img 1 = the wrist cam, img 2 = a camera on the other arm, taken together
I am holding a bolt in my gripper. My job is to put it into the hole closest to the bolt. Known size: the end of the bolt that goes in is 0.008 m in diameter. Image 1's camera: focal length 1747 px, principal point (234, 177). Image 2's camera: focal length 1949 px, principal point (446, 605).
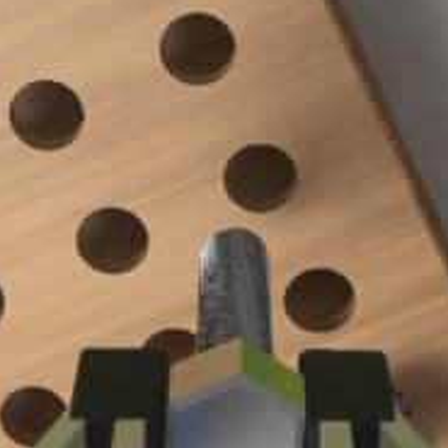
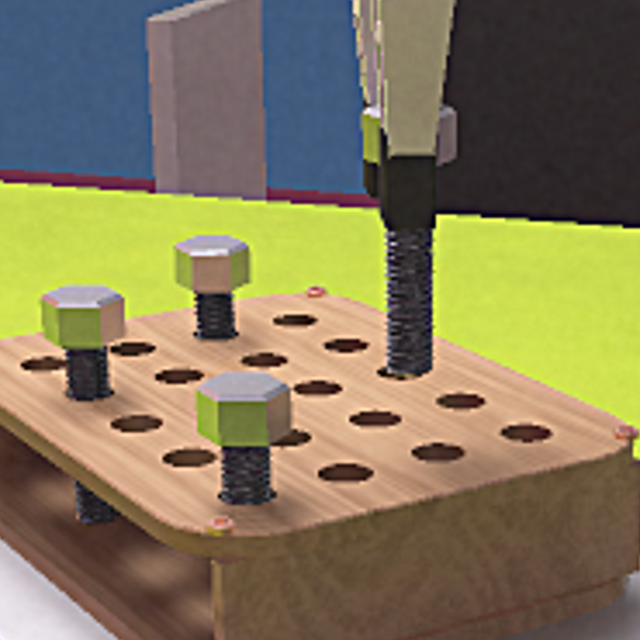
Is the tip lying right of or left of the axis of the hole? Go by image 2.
left
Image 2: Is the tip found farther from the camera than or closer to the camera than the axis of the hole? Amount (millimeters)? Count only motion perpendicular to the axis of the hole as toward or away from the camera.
farther, 2 mm
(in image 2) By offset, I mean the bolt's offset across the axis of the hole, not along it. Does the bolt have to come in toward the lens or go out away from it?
in
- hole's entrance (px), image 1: (260, 178)
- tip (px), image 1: (234, 258)
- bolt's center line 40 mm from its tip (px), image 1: (233, 435)
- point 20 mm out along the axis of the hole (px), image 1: (262, 245)
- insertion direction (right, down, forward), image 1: [0.00, -0.37, 0.93]
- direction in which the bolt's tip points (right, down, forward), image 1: [0.00, -0.37, 0.93]
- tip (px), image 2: (409, 369)
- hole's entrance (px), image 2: (438, 452)
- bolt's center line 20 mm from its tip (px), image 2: (409, 247)
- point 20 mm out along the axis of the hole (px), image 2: (439, 334)
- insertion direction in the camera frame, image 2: [-0.01, 0.91, 0.42]
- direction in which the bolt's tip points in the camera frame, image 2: [-0.01, 0.91, 0.42]
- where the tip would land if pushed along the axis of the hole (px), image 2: (409, 447)
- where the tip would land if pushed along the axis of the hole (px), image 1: (235, 212)
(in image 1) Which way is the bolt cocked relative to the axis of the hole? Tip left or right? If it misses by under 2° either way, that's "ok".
ok
